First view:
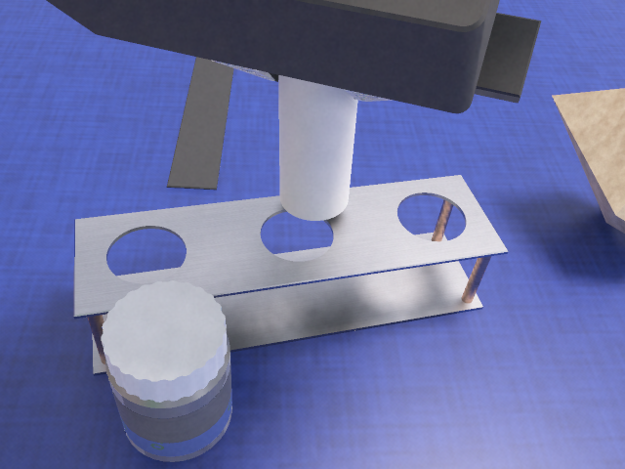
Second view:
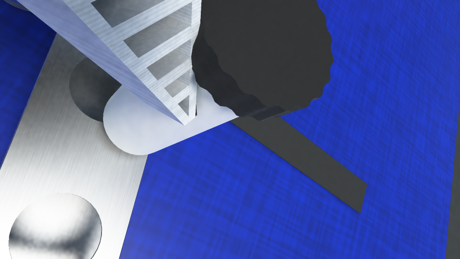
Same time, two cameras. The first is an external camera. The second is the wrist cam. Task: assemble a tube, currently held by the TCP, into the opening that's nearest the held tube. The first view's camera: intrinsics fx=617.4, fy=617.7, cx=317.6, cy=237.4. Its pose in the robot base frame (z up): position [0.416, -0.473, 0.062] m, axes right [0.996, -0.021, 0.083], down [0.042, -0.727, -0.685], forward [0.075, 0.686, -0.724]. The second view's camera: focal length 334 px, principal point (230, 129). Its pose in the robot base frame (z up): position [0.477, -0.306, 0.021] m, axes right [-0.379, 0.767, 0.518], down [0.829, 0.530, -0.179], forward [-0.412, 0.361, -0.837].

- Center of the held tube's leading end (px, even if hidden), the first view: (314, 198)
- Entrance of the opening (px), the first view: (297, 233)
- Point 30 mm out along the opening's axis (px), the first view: (302, 176)
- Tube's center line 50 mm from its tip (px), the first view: (318, 93)
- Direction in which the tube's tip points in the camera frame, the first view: [-0.04, 0.70, 0.71]
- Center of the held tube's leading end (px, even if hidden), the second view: (138, 121)
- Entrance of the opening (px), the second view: (108, 87)
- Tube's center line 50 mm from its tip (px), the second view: (196, 80)
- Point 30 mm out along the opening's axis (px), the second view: (128, 61)
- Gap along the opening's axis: 4 mm
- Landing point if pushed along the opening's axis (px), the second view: (135, 123)
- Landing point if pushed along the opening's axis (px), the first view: (313, 206)
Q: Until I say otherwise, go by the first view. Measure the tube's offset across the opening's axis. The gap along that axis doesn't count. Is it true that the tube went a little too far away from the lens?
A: Yes
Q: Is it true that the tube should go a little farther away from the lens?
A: No
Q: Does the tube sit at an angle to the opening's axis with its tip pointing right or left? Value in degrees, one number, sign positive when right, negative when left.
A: +3
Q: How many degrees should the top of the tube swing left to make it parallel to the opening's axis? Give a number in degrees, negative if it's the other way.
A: -3
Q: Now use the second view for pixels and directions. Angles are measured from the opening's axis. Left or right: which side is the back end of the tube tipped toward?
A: Right
